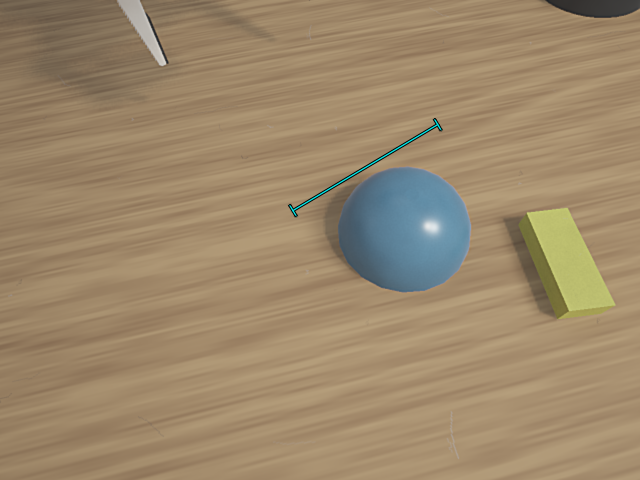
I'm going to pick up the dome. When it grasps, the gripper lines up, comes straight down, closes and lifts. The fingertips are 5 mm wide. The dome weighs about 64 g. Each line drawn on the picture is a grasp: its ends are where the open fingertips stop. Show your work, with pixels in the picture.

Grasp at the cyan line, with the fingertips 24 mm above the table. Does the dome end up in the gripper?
Open fingertips: [292, 210] and [437, 124]
Way in: clear.
Between the pads: nothing. They close 4 mm to the side of it.
Answer: No.
